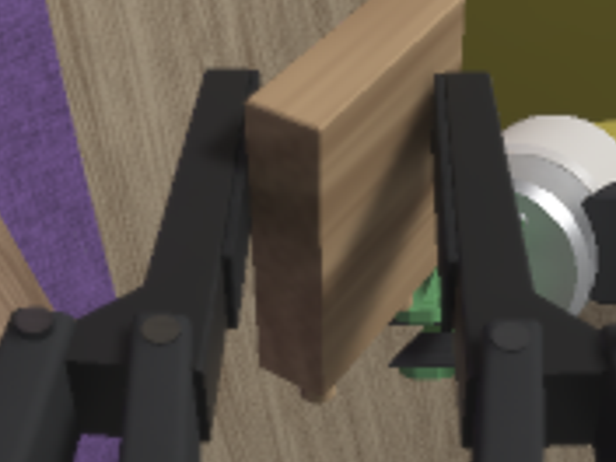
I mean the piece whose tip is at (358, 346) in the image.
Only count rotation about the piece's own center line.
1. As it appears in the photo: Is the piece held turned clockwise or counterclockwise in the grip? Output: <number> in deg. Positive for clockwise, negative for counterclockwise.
+31
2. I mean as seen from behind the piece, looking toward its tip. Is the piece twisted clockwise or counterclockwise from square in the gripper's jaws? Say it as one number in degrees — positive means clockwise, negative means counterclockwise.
+31
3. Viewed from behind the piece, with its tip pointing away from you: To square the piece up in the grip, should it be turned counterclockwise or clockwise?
counterclockwise
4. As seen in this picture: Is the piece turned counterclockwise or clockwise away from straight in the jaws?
clockwise
